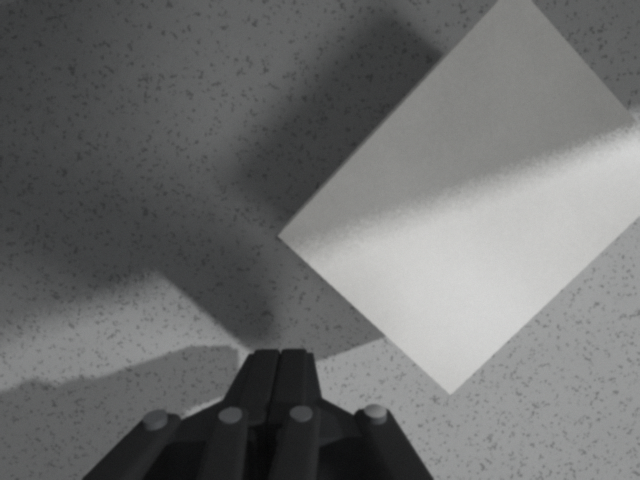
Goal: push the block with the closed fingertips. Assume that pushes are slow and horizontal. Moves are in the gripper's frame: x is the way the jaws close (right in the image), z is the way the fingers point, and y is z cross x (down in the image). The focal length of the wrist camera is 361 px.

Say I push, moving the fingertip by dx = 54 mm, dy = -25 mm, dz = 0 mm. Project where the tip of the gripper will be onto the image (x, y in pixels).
(465, 292)

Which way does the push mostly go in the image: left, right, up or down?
right

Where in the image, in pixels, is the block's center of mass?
(446, 201)

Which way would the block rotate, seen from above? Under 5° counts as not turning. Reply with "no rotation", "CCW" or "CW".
CCW
